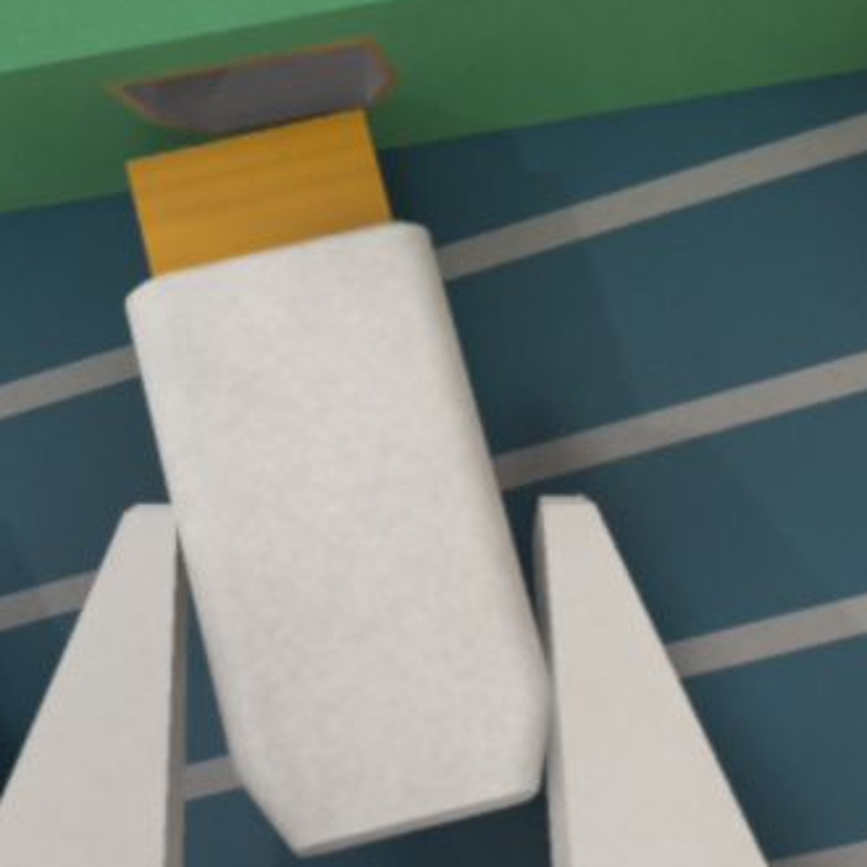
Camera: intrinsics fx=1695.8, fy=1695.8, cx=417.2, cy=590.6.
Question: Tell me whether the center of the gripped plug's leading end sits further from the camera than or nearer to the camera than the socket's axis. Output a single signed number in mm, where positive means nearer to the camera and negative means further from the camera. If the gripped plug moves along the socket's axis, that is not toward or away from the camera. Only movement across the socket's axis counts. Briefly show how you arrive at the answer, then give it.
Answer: Tip at (250,165), socket at (265,92)
Gap along the axis ≈ 4.3 mm
Pushed straight in, it lands at (246,111)
Its miss has a component of 18.4 px further from the camera
Scale that way ≈ 4.95 px/mm
Offset = 18.4 / 4.95 = 3.7 mm
So: -3.7

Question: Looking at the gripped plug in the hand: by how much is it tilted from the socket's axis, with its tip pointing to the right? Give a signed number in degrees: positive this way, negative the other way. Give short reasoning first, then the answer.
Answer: Tip at (250,165)
50 mm back along its center line: (408,793)
If it were straight, that would be at (297,814)
The difference has a component of 109.6 px to the right
At about 13.65 px/mm, that's 109.6 / 13.65 = 8.0 mm
Its tail end leans asin(8.0 / 50) = 9° that way, so its tip points to the left
So: -9

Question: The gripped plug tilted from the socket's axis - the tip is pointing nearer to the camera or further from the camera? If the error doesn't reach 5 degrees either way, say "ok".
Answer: further

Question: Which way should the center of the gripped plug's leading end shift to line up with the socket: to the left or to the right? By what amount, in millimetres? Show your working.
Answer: Tip at (250,165), socket at (265,92)
Gap along the axis ≈ 4.3 mm
Pushed straight in, it lands at (246,111)
Its miss has a component of 20.5 px to the left
Scale that way ≈ 13.1 px/mm
Offset = 20.5 / 13.1 = 1.6 mm
So: 1.6 mm right

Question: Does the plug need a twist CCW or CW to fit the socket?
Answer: It needs a 16° twist CCW.

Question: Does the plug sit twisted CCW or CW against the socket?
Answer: It sits twisted 16° CW.
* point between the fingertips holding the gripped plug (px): (360,520)
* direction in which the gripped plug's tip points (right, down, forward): [-0.25, -0.95, 0.19]
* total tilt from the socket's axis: 12 degrees
